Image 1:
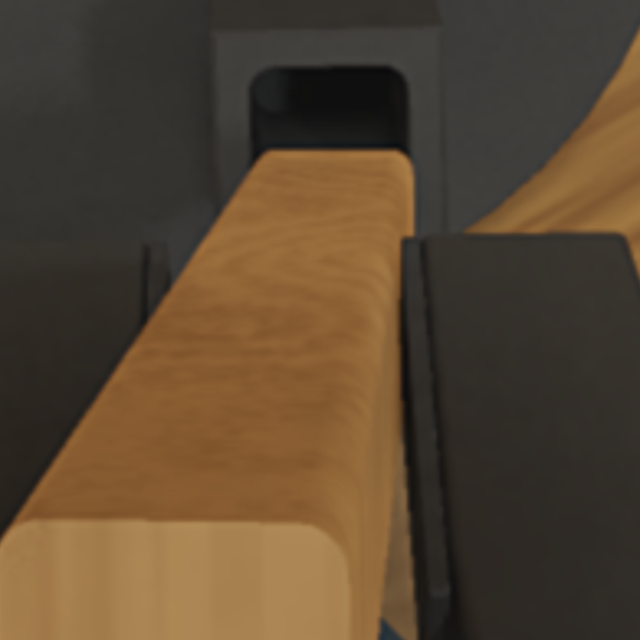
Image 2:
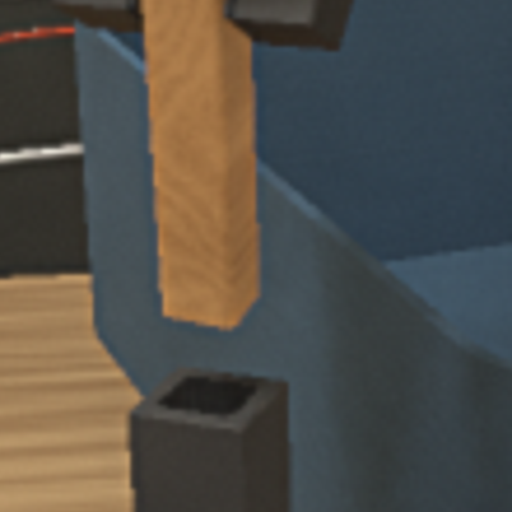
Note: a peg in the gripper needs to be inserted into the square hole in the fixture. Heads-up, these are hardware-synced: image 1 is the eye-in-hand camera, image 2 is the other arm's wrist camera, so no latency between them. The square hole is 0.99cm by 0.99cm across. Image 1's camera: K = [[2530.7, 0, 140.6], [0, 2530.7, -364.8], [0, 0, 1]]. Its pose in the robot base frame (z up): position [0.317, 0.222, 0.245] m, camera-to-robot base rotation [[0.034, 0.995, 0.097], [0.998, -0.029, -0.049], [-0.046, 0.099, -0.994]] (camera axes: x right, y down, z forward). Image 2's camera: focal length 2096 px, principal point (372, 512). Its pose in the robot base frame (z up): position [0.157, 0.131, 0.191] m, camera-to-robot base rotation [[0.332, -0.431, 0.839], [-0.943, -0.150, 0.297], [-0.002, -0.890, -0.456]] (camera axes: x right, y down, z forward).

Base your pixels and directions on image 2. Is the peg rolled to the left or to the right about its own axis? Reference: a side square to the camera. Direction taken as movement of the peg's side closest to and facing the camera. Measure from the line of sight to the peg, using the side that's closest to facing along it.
left

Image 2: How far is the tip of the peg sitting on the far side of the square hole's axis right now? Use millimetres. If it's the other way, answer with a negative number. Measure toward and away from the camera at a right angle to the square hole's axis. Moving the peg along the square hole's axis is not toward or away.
1.5

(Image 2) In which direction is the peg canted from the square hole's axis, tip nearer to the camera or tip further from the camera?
further

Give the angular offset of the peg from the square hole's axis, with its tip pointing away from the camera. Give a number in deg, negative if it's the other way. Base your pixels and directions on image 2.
12

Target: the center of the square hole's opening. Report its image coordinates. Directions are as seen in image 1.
(329, 144)

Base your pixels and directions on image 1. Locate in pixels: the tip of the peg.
(334, 230)

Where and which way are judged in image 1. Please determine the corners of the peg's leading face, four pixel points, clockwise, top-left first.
(254, 150), (412, 150), (416, 311), (257, 311)

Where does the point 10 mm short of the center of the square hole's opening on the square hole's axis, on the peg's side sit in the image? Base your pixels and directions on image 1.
(334, 195)

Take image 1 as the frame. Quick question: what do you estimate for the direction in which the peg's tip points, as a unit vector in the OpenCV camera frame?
[0.13, 0.09, 0.99]

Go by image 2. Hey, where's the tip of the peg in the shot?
(211, 301)

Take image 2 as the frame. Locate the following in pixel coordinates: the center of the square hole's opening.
(208, 394)

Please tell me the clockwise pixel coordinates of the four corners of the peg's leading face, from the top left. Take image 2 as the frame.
(190, 274), (262, 289), (233, 329), (159, 314)

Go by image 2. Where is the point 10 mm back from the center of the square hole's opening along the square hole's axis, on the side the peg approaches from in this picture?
(205, 316)

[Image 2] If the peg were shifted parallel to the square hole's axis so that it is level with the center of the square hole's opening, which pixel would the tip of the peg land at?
(215, 389)

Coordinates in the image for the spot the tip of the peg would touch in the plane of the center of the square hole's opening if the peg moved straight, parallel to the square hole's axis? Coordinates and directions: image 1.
(329, 171)
